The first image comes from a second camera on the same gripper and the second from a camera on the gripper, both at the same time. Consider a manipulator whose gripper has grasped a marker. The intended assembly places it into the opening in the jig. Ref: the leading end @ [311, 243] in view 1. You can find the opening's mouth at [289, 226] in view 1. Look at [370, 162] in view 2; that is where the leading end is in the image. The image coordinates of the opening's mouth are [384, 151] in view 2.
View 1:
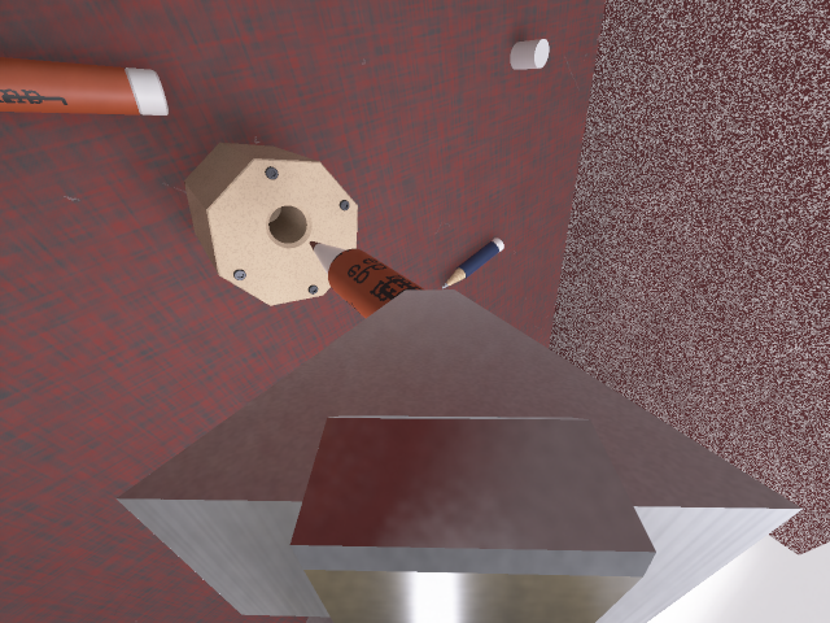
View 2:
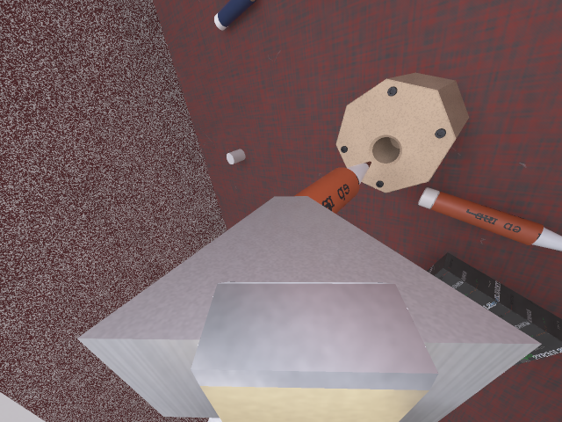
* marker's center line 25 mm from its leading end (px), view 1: [336, 261]
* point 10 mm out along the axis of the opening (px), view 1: [297, 231]
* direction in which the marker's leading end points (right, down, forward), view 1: [-0.61, -0.44, 0.66]
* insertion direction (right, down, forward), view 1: [-0.61, -0.44, 0.66]
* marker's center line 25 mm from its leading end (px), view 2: [353, 175]
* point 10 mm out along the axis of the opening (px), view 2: [379, 155]
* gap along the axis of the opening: 27.8 mm
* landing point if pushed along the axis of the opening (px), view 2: [384, 151]
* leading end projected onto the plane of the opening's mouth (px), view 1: [290, 226]
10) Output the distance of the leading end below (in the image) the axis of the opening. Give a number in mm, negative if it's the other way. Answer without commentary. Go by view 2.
-0.3
